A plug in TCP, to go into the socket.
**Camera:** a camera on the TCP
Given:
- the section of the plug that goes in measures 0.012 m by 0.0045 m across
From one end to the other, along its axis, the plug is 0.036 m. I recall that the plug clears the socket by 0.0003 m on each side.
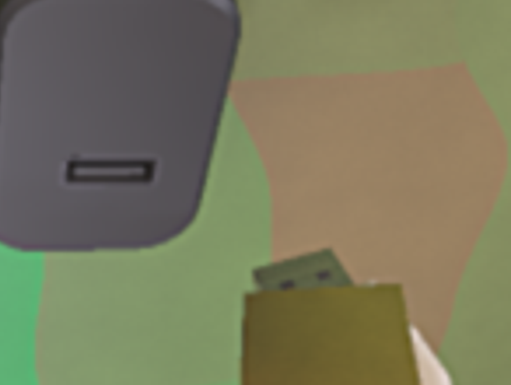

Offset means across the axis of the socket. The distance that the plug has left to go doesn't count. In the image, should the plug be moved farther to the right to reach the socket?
No
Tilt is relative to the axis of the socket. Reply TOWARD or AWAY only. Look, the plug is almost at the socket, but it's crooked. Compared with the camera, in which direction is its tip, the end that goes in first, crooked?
AWAY
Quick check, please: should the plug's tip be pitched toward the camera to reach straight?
Yes
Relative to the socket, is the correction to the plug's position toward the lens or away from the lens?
Toward the lens
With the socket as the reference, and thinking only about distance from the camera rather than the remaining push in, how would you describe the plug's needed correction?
Closer to the camera
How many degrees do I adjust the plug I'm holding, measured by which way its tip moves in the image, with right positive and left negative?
10°
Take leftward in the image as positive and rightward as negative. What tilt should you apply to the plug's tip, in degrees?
-10°
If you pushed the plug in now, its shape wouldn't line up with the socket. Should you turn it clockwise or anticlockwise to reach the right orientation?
Turn it clockwise.
